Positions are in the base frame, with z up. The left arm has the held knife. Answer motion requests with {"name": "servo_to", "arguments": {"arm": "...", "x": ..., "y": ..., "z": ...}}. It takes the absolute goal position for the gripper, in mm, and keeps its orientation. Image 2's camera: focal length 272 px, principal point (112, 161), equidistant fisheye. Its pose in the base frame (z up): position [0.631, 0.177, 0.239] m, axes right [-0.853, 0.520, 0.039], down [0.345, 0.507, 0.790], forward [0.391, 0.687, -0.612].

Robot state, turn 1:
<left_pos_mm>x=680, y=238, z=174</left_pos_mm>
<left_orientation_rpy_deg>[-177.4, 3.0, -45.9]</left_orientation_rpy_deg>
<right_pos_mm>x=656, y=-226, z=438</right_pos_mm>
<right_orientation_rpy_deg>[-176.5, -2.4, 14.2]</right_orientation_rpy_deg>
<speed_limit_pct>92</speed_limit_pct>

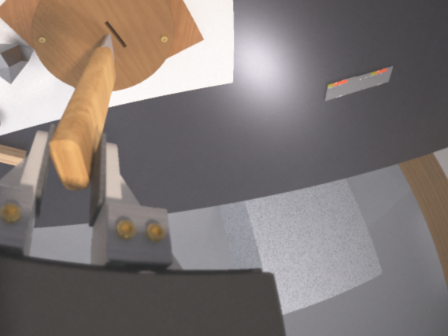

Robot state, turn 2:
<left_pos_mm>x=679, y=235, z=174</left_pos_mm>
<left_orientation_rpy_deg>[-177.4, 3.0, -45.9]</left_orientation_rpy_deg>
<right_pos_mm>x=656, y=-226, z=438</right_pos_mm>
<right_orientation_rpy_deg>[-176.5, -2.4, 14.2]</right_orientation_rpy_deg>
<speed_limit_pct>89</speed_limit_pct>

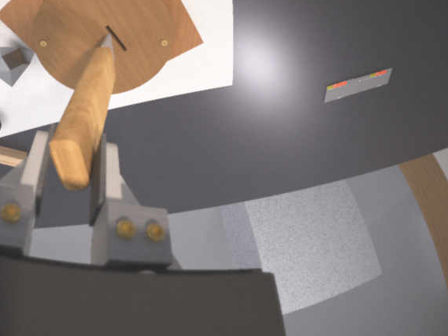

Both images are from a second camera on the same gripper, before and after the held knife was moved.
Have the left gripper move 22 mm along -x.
{"name": "servo_to", "arguments": {"arm": "left", "x": 657, "y": 235, "z": 174}}
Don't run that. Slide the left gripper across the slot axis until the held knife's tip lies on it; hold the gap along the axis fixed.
{"name": "servo_to", "arguments": {"arm": "left", "x": 674, "y": 233, "z": 174}}
